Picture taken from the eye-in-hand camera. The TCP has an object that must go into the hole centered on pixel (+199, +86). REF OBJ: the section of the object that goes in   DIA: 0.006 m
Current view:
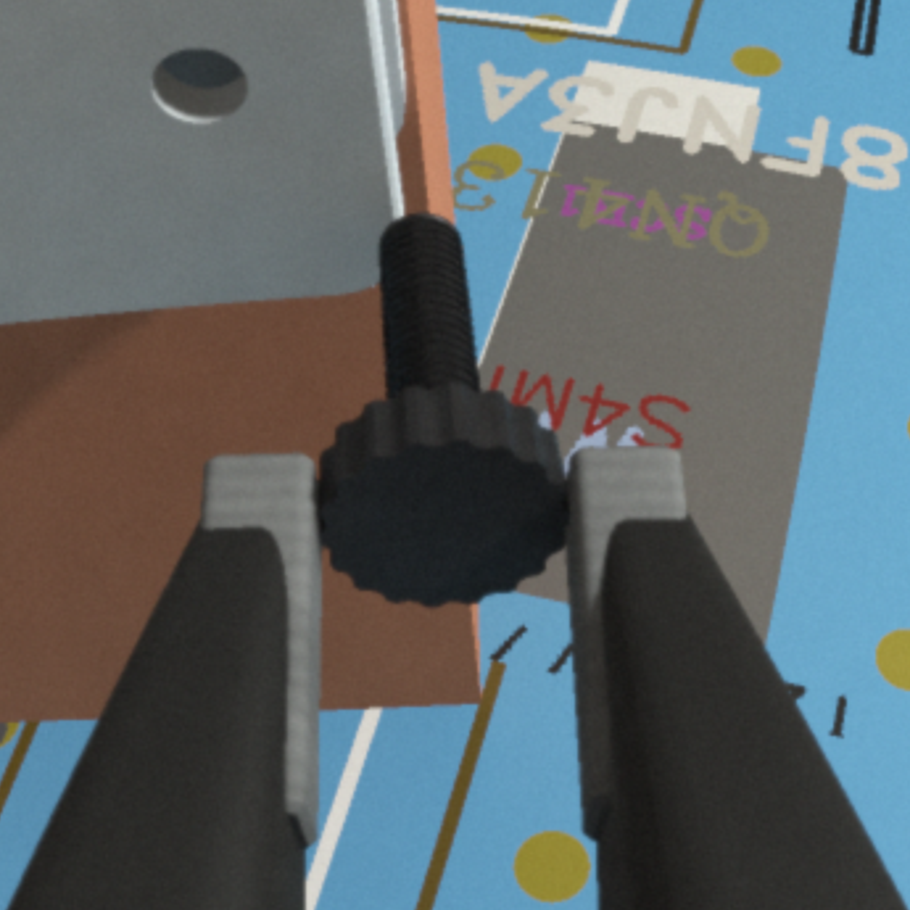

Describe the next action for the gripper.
Swing the object's tail end 2 degrees to the left and 8 degrees further from the camera, pivoting on its tip. Shift the object 15 mm to the left and 12 mm nearer to the camera. Then guide it straight in.
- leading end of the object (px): x=420, y=244
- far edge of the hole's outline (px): x=199, y=122
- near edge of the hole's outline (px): x=199, y=48
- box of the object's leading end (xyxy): [379, 210, 461, 276]
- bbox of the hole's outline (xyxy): [150, 48, 247, 122]
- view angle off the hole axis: 40 degrees
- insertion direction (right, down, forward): [-0.02, -0.87, 0.49]
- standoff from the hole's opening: 2 mm
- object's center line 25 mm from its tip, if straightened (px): x=421, y=548
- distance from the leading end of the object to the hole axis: 19 mm
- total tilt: 8 degrees
